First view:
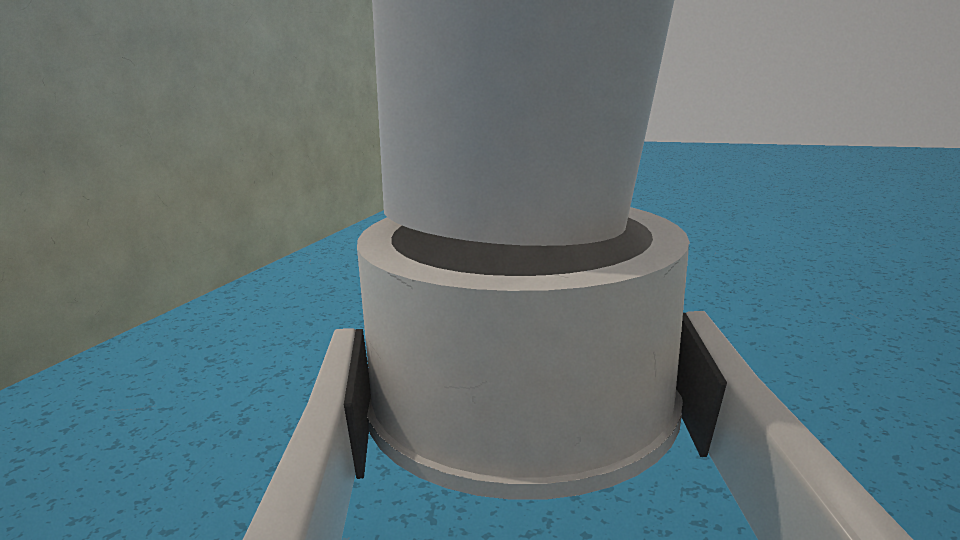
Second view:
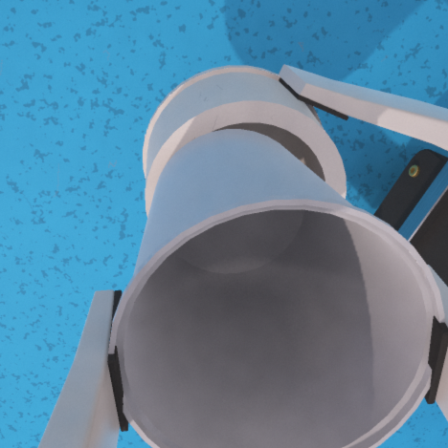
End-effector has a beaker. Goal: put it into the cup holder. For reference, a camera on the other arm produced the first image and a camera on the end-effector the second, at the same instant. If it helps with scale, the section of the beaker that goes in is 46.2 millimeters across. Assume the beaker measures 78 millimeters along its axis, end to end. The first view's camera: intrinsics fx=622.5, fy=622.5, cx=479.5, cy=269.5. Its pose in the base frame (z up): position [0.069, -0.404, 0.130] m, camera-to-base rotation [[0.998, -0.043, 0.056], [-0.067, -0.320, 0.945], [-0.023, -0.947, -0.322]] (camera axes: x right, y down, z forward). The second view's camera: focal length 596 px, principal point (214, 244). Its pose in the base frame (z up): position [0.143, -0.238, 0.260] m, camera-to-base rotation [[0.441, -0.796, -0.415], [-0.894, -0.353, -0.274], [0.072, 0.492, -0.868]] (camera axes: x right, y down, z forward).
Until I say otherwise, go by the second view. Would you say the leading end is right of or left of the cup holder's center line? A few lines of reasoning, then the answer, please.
Leading end at (231, 205), cup holder at (246, 200)
Gap along the axis ≈ 2.4 mm
Pushed straight in, it lands at (230, 202)
Its miss has a component of 16.2 px left
Scale that way ≈ 3.33 px/mm
Offset = 16.2 / 3.33 = 4.9 mm
So: left
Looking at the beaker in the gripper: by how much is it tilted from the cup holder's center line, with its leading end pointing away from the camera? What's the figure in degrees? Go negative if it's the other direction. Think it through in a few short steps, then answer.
Leading end at (231, 205)
50 mm back along its center line: (256, 284)
If it were straight, that would be at (254, 303)
The difference has a component of 17.3 px closer to the camera
At about 3.66 px/mm, that's 17.3 / 3.66 = 4.7 mm
Its back end leans asin(4.7 / 50) = 5° that way, so its leading end points farther from the camera
So: +5
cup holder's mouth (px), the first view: (520, 232)
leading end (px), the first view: (504, 214)
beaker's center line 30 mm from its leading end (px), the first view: (516, 51)
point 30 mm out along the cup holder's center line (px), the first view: (519, 65)
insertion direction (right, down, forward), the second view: [-0.08, -0.50, 0.86]
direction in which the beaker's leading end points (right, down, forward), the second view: [-0.08, -0.41, 0.91]
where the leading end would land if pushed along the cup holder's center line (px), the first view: (504, 227)
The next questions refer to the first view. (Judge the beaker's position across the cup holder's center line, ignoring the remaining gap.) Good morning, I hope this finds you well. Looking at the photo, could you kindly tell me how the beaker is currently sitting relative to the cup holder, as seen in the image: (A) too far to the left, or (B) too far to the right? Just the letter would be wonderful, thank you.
A
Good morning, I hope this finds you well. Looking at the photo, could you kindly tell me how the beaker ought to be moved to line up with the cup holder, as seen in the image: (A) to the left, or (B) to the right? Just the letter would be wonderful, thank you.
B
